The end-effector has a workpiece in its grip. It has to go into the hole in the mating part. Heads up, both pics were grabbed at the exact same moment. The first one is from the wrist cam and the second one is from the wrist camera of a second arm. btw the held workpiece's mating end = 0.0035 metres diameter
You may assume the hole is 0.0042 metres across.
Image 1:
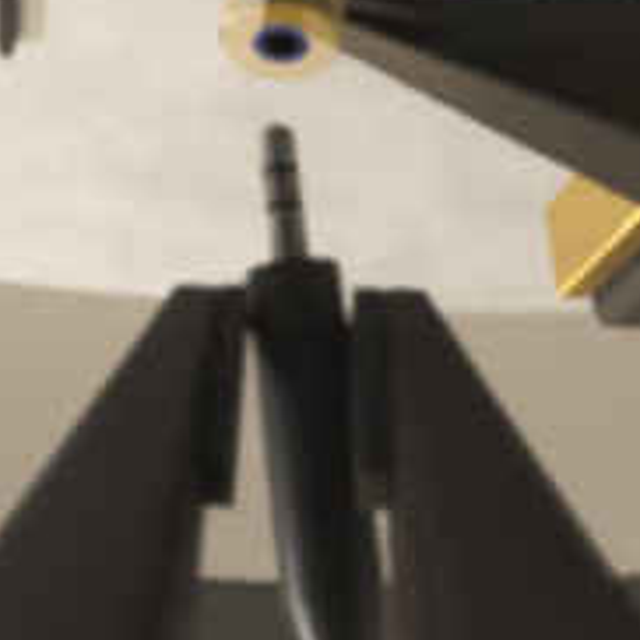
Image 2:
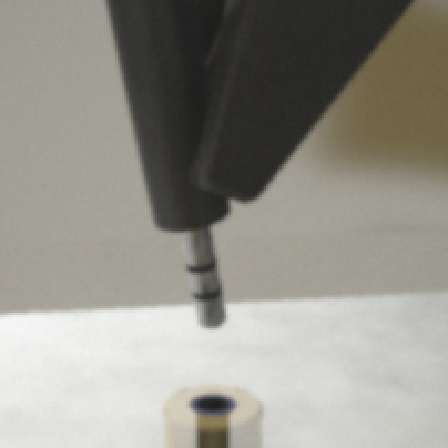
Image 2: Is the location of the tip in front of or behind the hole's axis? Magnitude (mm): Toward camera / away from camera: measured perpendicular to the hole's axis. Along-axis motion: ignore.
0.0 mm
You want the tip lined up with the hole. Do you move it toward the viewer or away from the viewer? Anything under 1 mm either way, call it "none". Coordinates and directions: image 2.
none
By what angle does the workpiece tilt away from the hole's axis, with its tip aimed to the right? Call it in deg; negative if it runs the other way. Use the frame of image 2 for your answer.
9.3
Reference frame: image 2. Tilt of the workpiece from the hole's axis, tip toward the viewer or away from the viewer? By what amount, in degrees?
away, 12.5 deg
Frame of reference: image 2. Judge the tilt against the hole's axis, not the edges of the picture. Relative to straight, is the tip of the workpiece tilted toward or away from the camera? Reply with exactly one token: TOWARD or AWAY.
AWAY
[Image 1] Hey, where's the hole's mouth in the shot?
(281, 44)
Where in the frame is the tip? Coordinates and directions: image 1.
(275, 128)
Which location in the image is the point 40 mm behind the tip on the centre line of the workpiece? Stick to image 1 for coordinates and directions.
(330, 564)
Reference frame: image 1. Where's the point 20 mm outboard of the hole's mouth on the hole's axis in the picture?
(269, 212)
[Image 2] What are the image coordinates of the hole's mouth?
(212, 404)
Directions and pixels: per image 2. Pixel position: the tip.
(213, 323)
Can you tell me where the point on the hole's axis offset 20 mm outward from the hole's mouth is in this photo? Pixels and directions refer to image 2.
(212, 246)
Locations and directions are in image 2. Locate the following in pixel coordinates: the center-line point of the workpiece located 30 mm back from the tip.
(164, 69)
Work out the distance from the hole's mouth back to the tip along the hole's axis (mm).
10.6 mm
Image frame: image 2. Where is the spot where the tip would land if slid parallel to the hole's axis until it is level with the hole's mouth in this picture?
(213, 404)
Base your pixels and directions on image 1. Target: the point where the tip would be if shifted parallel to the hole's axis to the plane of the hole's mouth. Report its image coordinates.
(281, 43)
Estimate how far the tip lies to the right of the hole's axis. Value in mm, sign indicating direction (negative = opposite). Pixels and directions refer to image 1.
0.0
